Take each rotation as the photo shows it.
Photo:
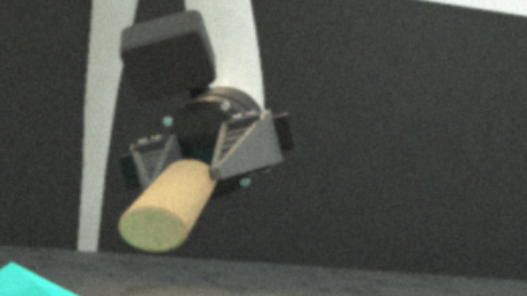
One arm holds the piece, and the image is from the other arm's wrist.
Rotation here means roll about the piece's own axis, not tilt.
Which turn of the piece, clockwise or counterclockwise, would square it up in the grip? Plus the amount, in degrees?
counterclockwise, 20°
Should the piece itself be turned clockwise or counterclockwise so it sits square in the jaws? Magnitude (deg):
counterclockwise, 20°
